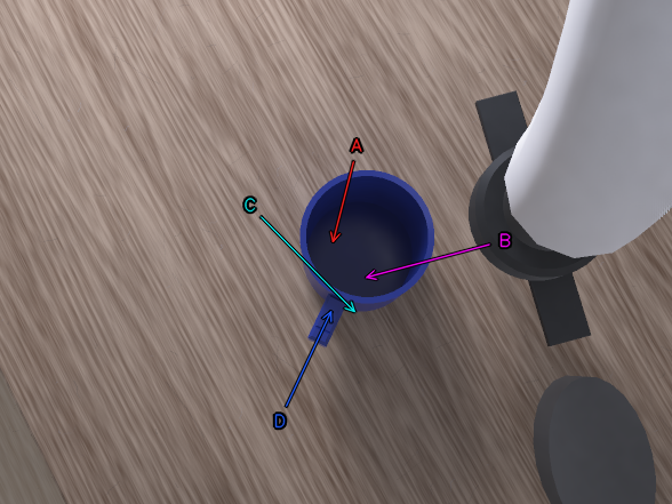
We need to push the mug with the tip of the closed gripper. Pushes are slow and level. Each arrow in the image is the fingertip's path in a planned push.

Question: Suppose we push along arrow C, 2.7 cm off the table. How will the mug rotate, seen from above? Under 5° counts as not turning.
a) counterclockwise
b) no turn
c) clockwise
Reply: a
